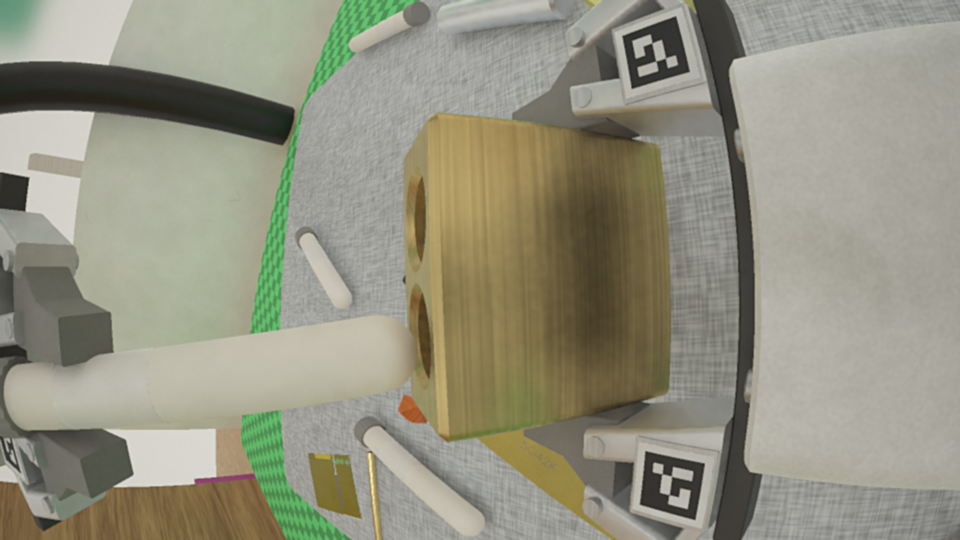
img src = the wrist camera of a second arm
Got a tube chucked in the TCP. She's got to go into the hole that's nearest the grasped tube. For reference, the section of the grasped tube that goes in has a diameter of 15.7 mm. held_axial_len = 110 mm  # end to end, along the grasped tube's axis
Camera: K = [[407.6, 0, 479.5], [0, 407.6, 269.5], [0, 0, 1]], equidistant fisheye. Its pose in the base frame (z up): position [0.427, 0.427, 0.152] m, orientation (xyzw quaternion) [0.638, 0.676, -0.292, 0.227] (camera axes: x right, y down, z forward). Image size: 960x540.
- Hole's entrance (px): (418, 336)
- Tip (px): (415, 347)
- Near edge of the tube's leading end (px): (417, 347)
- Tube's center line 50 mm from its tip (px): (183, 382)
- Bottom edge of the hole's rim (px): (422, 381)
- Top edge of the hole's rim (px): (415, 292)
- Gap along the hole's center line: 0.6 mm
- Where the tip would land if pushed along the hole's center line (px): (419, 347)
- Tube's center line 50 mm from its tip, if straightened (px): (177, 356)
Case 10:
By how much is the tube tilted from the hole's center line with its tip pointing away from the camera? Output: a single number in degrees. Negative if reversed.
-1
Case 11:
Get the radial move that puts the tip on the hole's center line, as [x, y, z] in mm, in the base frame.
[-2.2, 0.2, 0.4]
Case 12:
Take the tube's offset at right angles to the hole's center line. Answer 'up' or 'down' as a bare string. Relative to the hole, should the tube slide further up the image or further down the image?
up
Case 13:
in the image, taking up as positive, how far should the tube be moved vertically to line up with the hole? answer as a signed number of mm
+2.1 mm
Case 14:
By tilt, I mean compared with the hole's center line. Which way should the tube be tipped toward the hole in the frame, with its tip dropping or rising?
dropping
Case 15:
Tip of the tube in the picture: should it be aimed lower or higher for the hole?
lower
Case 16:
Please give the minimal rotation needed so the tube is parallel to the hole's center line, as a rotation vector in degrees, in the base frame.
[0, -6, -3]
